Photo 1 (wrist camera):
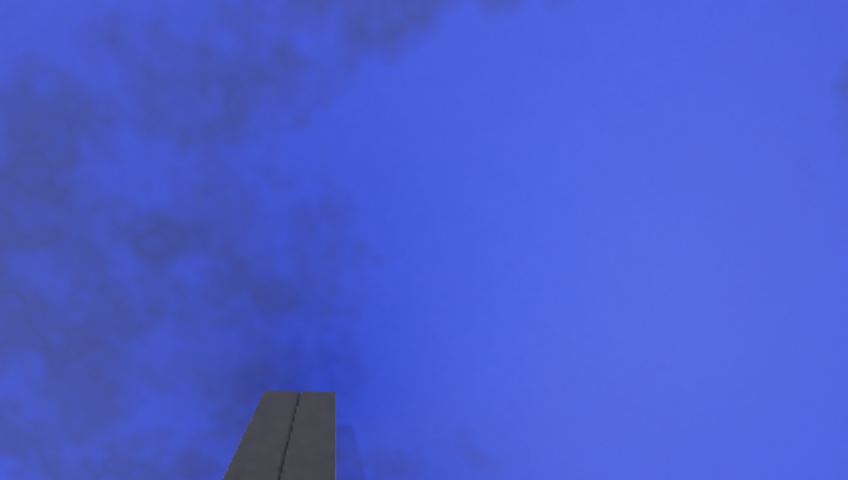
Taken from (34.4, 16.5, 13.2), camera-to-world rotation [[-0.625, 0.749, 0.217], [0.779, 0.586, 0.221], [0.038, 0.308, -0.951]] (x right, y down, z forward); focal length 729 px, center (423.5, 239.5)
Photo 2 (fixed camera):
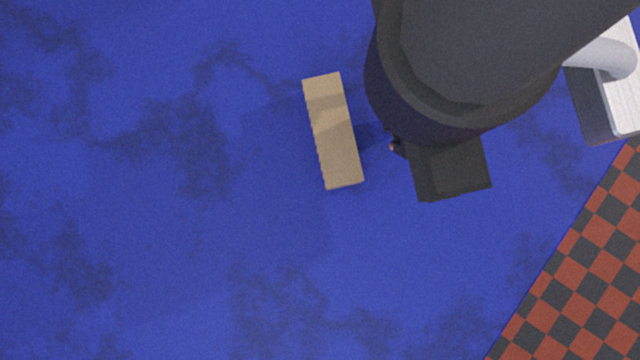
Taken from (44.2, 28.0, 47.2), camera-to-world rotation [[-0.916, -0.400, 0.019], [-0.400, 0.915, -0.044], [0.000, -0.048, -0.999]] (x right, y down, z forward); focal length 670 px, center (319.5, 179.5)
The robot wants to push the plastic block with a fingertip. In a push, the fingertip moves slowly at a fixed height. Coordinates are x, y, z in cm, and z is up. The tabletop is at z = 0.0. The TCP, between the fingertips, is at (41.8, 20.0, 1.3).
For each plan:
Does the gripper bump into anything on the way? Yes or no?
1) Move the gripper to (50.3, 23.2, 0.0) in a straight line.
Yes
